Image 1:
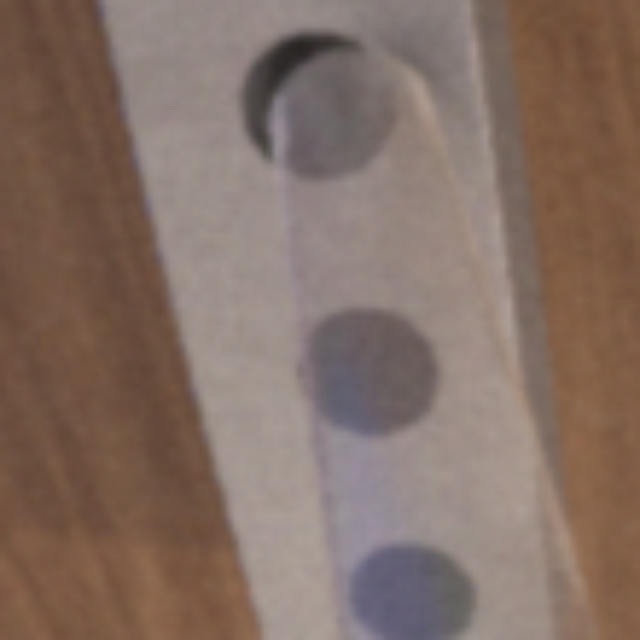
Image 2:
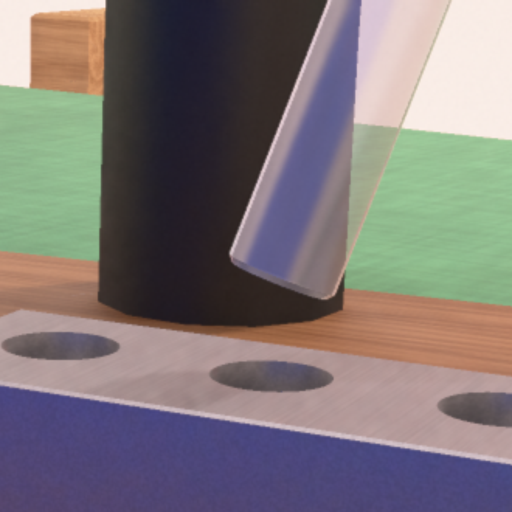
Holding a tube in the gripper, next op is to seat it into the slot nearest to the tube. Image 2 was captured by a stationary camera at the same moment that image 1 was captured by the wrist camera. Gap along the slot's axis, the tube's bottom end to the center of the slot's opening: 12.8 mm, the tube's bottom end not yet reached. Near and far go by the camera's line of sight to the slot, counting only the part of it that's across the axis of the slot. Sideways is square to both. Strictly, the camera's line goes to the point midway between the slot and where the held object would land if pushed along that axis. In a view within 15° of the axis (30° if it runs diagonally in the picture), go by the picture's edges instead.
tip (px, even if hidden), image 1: (349,114)
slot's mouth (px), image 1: (317,106)
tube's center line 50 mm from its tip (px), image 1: (420,431)
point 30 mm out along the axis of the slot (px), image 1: (257,191)
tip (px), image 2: (279,280)
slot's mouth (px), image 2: (271,375)
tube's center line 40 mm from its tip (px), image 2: (381,23)
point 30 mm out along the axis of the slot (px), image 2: (279,171)
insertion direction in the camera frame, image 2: [-0.03, 0.97, 0.25]
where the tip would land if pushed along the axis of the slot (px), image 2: (276,365)
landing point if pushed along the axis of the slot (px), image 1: (369,84)
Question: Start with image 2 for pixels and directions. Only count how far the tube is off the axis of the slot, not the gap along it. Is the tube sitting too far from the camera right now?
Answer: Yes
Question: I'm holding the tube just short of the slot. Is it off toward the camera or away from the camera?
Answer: It's off away from the camera.
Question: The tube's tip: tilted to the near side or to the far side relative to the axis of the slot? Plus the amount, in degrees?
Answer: near side, 7 deg
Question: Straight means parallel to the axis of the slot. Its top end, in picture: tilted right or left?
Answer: right
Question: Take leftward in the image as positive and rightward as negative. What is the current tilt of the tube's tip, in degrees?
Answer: 19°
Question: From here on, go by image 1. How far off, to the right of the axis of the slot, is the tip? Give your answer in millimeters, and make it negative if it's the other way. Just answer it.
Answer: 3
